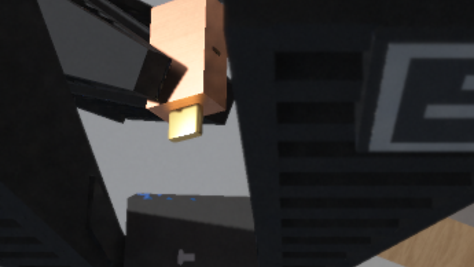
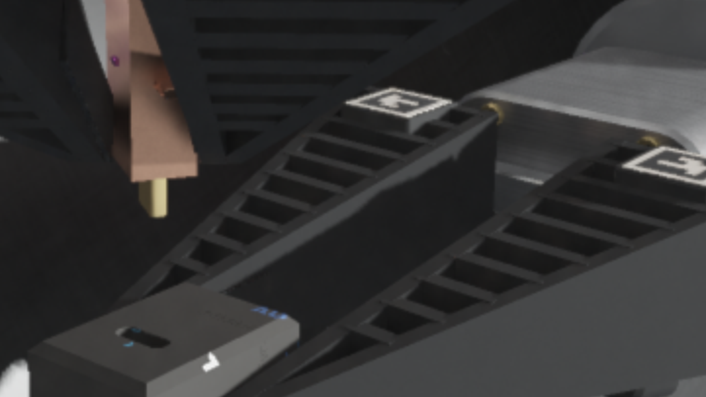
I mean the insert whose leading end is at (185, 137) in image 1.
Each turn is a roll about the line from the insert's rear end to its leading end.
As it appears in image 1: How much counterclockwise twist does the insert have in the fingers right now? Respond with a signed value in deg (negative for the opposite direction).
-20
